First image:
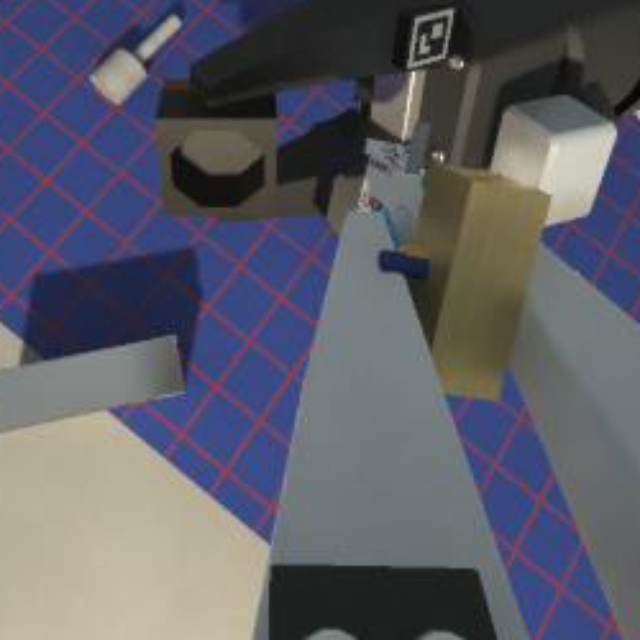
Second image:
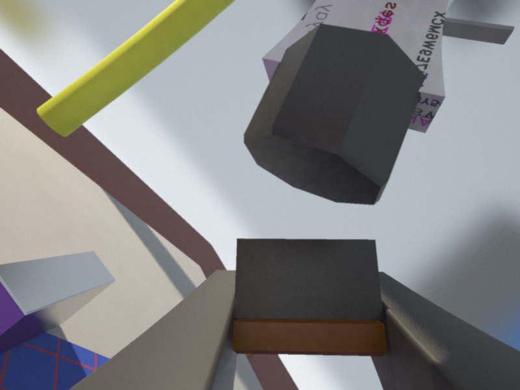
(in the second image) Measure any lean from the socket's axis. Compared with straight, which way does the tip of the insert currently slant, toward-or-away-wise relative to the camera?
Away from the camera
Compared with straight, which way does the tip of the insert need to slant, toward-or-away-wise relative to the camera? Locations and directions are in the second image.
Toward the camera
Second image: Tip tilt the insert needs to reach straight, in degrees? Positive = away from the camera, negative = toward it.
-2°
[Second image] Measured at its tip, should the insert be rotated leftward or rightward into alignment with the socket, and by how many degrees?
Rightward, 24°
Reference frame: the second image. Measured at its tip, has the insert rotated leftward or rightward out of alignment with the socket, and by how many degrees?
Leftward, 24°
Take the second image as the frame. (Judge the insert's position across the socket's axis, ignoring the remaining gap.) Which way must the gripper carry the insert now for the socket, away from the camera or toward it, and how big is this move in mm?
Away from the camera, 37.1 mm.
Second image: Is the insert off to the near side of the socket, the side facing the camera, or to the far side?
near
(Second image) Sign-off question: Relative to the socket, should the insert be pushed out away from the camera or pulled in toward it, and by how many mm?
Out away from the camera, 37.1 mm
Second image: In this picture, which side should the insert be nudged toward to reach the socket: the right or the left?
It should be nudged toward the left.
